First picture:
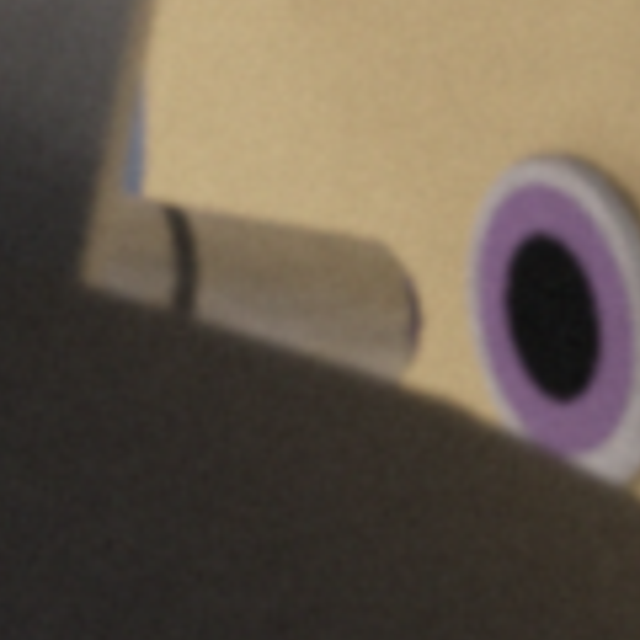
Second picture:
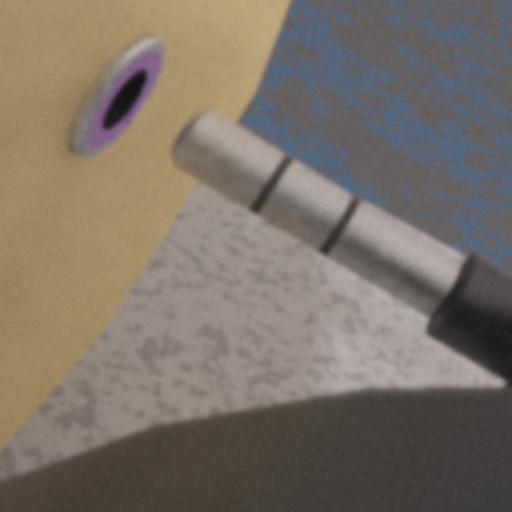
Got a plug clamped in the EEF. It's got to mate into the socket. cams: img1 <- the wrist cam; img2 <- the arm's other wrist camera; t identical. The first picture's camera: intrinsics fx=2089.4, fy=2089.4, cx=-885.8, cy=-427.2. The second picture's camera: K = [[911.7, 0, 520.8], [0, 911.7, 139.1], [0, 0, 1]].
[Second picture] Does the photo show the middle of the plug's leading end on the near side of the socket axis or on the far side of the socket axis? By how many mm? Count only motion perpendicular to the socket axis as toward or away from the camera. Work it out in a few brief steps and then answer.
The second picture: tip at (183, 131), socket at (124, 99)
The first picture: tip at (396, 320), socket at (551, 316)
Let g be the gap along the axis, d the offset away from the second picture's camera, and s the offset downward in the second picture
s ≈ -0.2 mm
In the second picture it looks 5.8 mm out along the axis: 0.96 g + 0.3 d = 5.8
In the first picture it looks 0.6 mm across the axis (down is positive): -0.87 d - 0.49 s = 0.6
Solving: g = 6.2 mm, d = -0.6 mm
So: near side, 0.6 mm
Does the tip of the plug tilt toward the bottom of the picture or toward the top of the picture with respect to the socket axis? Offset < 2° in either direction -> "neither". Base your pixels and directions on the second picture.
neither
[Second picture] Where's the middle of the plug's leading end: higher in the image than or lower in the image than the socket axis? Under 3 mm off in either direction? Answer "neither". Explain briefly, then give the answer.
Tip at (183, 131), socket at (124, 99)
Gap along the axis ≈ 6.3 mm
Pushed straight in, it lands at (124, 96)
Its miss has a component of 2.3 px toward the top of the picture
Scale that way ≈ 10.85 px/mm
Offset = 2.3 / 10.85 = 0.2 mm
So: neither
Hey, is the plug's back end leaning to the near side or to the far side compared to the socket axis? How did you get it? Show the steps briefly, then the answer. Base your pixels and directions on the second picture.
If it were straight, the plug would be seen about 76° from end-on
It's seen about 83° from end-on
Its back end leans 83 - 76 = 7° to the far side, so its tip points to the near side
So: far side
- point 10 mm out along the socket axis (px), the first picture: (301, 296)
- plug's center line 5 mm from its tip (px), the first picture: (269, 297)
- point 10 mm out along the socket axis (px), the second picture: (218, 154)
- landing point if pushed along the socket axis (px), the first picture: (555, 333)
